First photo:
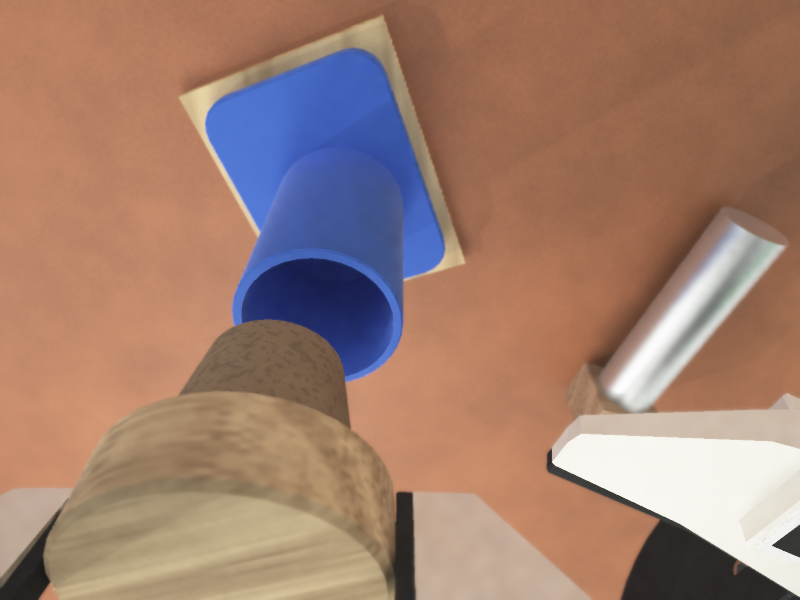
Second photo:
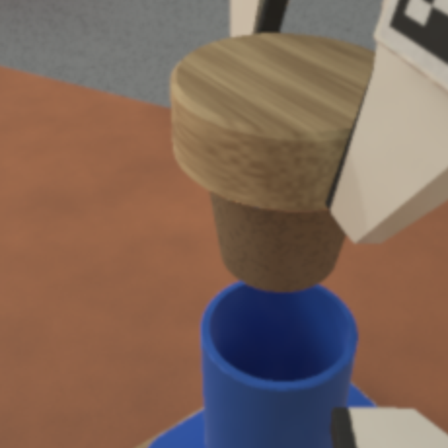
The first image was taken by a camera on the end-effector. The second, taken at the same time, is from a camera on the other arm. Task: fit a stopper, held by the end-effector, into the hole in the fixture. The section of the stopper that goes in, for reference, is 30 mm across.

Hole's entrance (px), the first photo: (317, 323)
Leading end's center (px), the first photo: (275, 374)
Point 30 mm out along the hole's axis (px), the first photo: (295, 437)
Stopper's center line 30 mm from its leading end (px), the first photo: (240, 524)
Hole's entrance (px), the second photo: (279, 325)
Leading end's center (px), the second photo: (278, 251)
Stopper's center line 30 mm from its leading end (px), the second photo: (289, 124)
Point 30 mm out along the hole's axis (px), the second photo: (286, 214)
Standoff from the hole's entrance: 16.3 mm
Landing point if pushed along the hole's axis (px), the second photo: (275, 307)
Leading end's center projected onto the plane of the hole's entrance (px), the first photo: (290, 319)
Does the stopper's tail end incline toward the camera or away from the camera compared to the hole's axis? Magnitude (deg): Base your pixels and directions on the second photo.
Toward, 1 deg
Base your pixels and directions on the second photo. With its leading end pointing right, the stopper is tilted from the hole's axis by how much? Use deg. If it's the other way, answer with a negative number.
-1
